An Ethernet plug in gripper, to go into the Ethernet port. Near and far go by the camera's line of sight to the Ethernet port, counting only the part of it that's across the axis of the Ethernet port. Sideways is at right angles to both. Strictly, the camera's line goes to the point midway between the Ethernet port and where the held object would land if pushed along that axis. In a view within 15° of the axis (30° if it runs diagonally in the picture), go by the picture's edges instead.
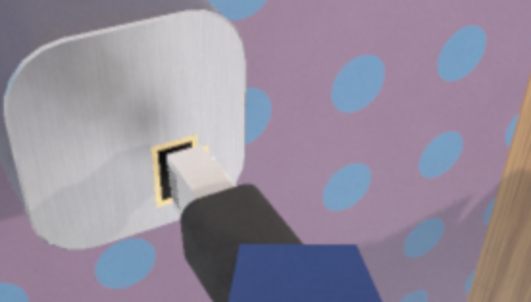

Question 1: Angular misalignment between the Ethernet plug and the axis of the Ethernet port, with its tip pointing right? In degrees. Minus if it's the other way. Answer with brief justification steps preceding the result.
Tip at (186, 175)
20 mm back along its center line: (233, 240)
If it were straight, that would be at (236, 241)
The difference has a component of 2.4 px left
At about 6.06 px/mm, that's 2.4 / 6.06 = 0.4 mm
Its tail end leans asin(0.4 / 20) = 1° that way, so its tip points right
So: 1
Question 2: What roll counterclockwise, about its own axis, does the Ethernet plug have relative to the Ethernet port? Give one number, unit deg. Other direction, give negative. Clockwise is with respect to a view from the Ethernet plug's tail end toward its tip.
2
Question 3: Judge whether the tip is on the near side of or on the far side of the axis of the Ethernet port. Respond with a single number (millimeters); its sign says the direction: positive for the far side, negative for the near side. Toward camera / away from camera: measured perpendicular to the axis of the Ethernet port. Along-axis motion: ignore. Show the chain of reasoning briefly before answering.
Tip at (186, 175), Ethernet port at (176, 171)
Gap along the axis ≈ 9.6 mm
Pushed straight in, it lands at (165, 148)
Its miss has a component of 25.1 px to the near side
Scale that way ≈ 3.96 px/mm
Offset = 25.1 / 3.96 = 6.3 mm
So: -6.3
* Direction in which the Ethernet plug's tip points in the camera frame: [-0.44, -0.60, 0.67]
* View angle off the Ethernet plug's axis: 41°
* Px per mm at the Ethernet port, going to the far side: 3.8
